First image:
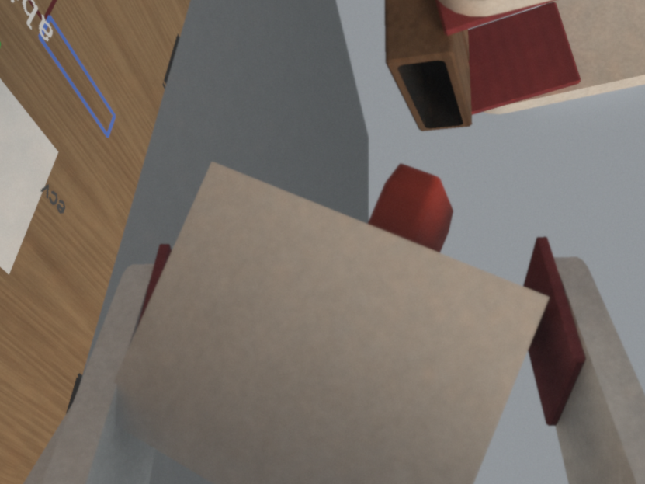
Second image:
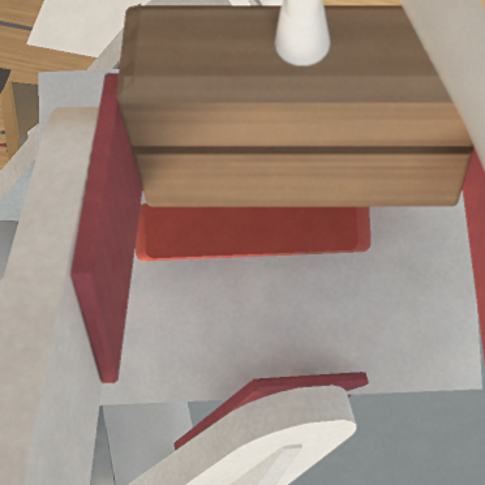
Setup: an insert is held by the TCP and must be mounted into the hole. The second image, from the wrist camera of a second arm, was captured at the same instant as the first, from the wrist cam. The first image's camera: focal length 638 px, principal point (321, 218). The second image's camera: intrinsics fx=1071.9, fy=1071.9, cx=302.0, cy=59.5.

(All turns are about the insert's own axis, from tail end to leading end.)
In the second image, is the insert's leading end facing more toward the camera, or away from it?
toward
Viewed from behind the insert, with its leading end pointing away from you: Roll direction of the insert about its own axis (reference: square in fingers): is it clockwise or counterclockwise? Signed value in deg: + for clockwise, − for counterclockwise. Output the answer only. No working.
-14
